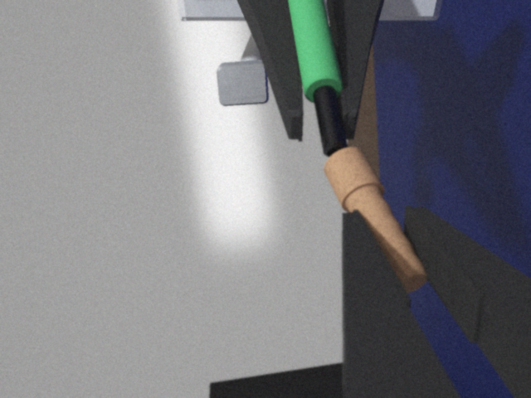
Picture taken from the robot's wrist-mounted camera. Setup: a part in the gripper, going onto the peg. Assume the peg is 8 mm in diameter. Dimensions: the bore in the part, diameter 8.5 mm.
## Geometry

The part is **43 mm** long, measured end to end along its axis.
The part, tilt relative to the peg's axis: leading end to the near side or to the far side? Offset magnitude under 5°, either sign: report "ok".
ok
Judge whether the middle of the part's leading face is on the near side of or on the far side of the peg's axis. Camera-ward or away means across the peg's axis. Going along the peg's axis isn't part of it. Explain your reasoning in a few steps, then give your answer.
Leading end at (343, 162), peg at (336, 152)
Gap along the axis ≈ 7.3 mm
Pushed straight on, it lands at (339, 143)
Its miss has a component of 8.7 px to the near side
Scale that way ≈ 1.9 px/mm
Offset = 8.7 / 1.9 = 4.6 mm
So: Near side
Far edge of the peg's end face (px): (337, 158)
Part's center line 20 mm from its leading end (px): (371, 213)
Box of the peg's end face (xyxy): [326, 146, 345, 158]
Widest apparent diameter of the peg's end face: 19 px
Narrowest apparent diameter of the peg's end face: 11 px
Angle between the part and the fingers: 32°
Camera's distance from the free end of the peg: 16.3 cm
